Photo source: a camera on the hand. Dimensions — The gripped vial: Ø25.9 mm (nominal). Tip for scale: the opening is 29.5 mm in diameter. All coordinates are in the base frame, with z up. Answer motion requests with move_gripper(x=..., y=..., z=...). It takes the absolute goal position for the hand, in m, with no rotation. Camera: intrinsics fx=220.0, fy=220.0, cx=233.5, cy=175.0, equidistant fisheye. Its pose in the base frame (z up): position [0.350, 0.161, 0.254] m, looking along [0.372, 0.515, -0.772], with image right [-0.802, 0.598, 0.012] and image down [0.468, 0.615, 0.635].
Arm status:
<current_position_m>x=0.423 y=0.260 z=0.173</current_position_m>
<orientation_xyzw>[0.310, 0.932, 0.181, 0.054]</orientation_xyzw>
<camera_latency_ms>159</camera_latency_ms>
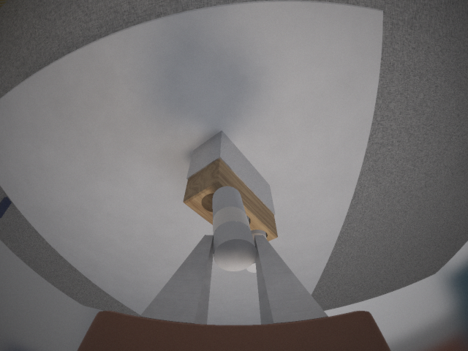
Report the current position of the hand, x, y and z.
x=0.423 y=0.260 z=0.173
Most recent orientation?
[0.310, 0.932, 0.181, 0.054]
